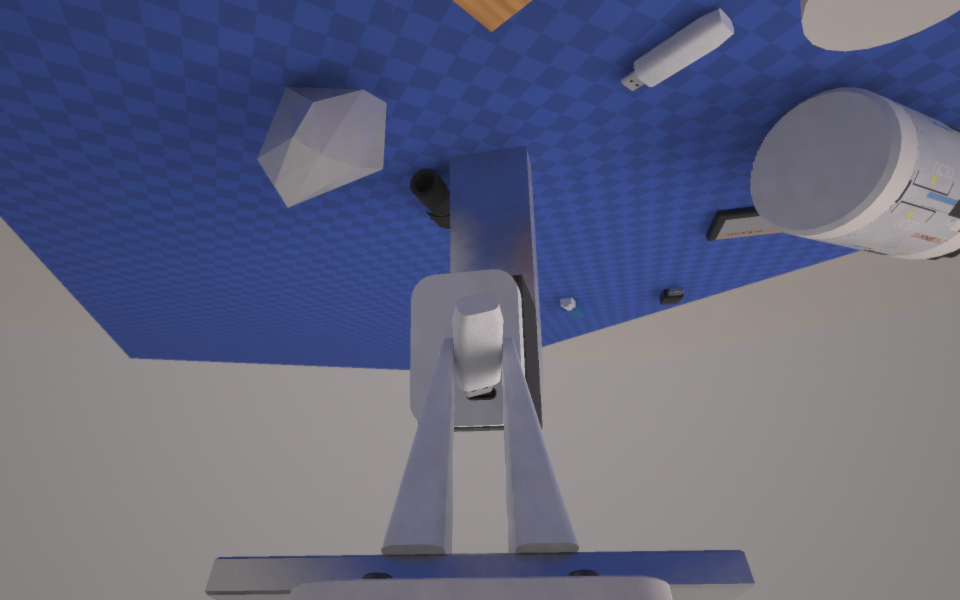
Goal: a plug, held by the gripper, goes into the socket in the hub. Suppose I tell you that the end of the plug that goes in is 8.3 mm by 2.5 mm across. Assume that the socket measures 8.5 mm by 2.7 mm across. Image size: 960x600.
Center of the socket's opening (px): [481, 393]
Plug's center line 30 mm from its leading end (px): [477, 326]
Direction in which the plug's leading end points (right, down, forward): [0.00, 0.68, 0.74]
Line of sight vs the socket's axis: 13°
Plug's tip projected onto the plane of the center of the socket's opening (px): [485, 394]
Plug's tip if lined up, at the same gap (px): [474, 390]
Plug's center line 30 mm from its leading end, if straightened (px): [451, 380]
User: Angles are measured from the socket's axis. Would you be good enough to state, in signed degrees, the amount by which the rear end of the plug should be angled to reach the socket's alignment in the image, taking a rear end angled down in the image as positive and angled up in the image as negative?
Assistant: +27°
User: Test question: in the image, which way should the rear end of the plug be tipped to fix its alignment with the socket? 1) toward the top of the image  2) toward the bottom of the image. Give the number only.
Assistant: 2
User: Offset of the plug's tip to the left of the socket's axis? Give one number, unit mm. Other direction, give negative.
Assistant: -1.2
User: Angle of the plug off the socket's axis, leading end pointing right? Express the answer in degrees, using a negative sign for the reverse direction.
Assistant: -11
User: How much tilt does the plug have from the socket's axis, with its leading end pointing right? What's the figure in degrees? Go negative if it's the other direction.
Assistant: -11
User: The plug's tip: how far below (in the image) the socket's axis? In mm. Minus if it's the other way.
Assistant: +0.2
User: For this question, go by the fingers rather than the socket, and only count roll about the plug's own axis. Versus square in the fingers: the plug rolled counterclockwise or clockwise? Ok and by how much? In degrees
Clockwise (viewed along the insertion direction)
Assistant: Counterclockwise, 16°
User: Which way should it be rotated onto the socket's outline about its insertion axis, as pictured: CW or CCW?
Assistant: CW
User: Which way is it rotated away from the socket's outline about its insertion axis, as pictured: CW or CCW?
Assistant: CCW
